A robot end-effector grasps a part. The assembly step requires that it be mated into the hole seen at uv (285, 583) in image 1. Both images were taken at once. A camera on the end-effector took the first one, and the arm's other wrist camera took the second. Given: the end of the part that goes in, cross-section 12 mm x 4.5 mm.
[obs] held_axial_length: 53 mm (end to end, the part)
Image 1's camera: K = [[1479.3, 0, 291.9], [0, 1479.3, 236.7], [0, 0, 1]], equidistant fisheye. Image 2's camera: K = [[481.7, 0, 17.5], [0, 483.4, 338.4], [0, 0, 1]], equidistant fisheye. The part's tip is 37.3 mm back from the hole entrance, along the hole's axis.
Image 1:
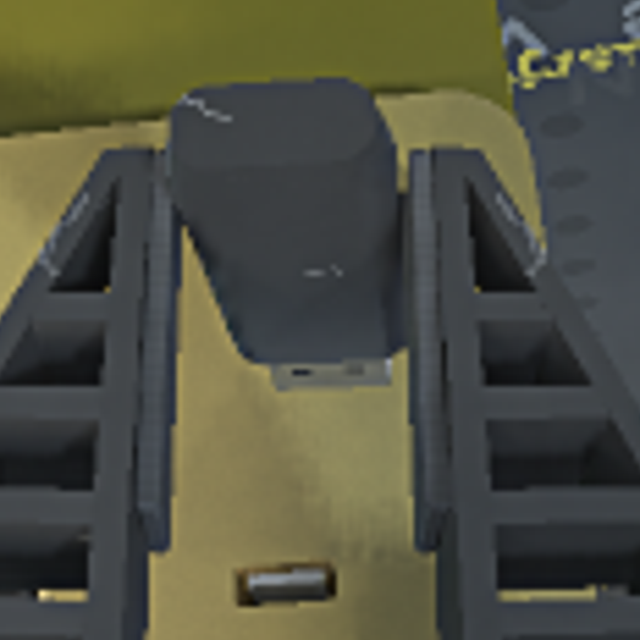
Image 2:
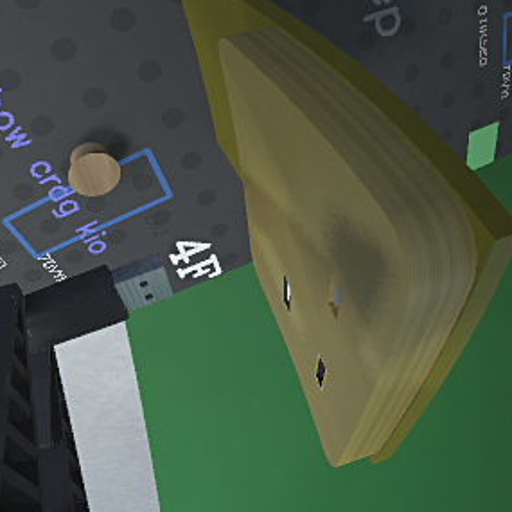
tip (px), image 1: [333, 368]
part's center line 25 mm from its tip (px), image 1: [309, 273]
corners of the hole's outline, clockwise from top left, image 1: [233, 567], [334, 559], [337, 599], [235, 607]
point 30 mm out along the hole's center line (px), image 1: [259, 517]
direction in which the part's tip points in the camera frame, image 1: [0.11, 0.42, 0.90]
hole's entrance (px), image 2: [334, 296]
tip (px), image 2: [166, 274]
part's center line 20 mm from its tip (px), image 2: [87, 303]
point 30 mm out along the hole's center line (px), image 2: [217, 333]
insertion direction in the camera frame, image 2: [0.90, -0.28, -0.32]
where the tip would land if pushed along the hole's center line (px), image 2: [313, 228]
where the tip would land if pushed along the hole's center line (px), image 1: [351, 477]

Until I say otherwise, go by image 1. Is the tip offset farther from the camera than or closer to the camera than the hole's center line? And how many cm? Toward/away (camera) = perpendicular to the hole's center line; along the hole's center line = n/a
1.13 cm farther

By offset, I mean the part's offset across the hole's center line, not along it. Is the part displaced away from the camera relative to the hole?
Yes

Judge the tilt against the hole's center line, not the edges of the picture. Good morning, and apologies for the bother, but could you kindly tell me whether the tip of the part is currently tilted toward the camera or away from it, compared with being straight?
Away

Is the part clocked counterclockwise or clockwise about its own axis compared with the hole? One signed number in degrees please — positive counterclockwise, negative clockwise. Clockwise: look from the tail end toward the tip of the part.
-3.6
